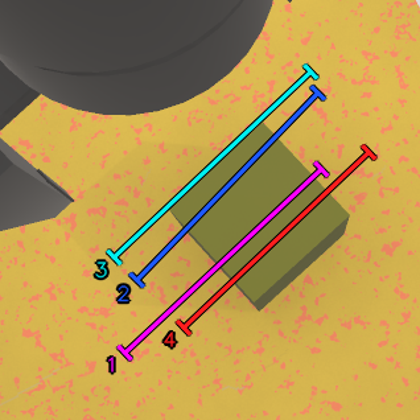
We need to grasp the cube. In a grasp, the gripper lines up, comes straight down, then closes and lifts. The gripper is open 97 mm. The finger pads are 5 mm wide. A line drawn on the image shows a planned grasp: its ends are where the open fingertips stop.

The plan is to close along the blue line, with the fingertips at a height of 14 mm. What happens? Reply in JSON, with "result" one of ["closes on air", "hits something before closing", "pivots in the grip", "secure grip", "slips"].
{"result": "secure grip"}
